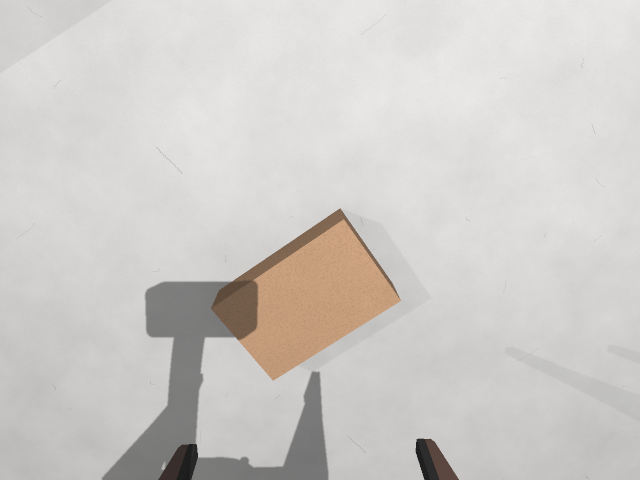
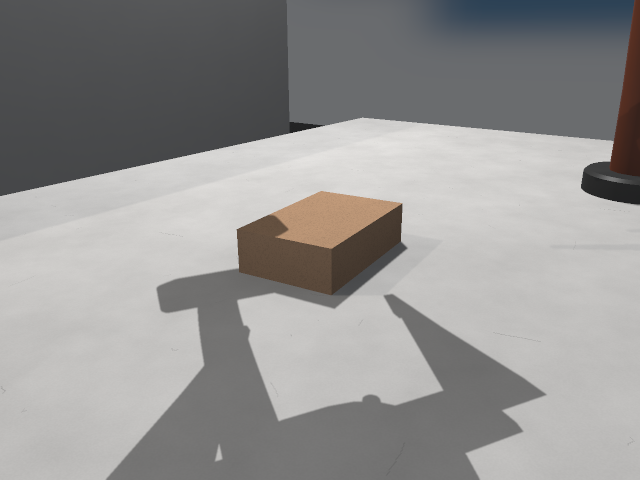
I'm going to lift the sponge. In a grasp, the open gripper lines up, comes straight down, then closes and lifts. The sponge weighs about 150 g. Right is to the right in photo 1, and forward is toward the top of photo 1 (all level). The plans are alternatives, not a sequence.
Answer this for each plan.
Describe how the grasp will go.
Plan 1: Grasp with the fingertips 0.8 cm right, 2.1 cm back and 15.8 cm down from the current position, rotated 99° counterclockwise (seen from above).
A finger hits the sponge on the way in.
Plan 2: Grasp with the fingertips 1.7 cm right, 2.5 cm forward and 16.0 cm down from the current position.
A finger catches its edge, and pushes it aside.
